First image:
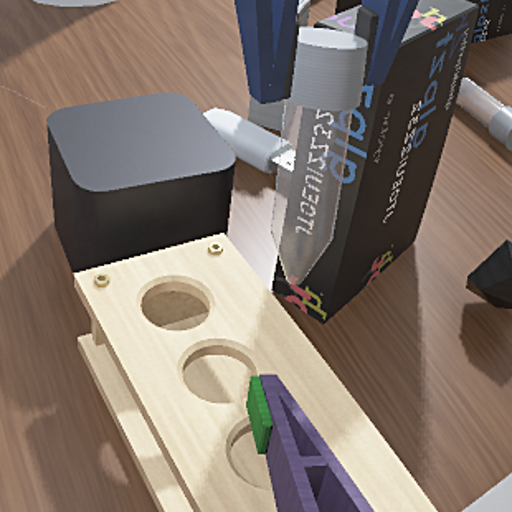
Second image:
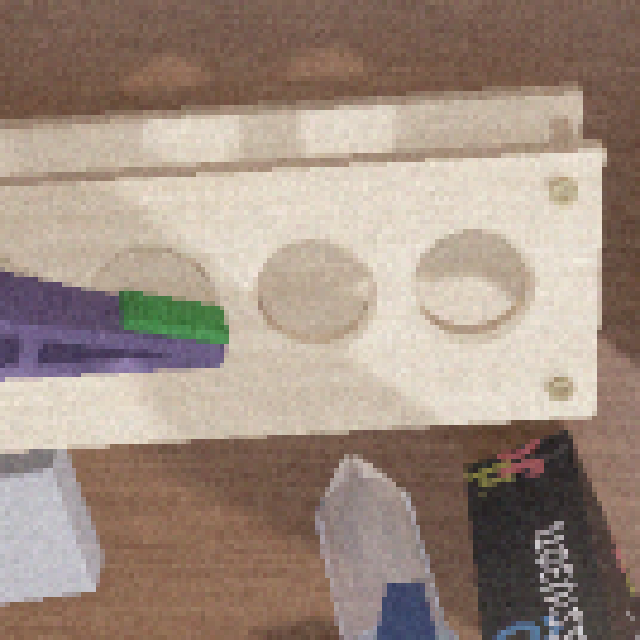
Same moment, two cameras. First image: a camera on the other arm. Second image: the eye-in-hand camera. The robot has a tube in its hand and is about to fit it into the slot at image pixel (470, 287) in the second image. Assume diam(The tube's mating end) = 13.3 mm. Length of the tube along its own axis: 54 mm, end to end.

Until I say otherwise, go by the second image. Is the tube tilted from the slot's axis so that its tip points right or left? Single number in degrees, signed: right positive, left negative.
-9
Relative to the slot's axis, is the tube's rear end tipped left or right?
Right
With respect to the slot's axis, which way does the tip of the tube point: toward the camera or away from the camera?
Toward
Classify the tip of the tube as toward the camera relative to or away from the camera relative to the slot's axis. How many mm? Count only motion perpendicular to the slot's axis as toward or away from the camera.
19.1 mm away
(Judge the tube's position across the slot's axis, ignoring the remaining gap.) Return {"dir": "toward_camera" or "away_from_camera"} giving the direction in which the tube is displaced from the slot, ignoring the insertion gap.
{"dir": "away_from_camera"}
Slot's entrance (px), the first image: (175, 301)
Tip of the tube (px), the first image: (294, 280)
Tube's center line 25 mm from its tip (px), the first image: (309, 176)
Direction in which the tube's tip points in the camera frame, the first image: [0.01, 0.86, 0.52]
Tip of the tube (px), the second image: (351, 464)
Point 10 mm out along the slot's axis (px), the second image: (475, 318)
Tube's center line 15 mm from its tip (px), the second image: (367, 529)
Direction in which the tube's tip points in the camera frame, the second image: [-0.18, -0.64, 0.75]
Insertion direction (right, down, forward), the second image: [-0.02, -0.60, 0.80]
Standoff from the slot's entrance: 16.4 mm
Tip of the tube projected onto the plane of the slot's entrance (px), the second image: (352, 406)
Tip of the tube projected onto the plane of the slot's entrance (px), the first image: (282, 332)
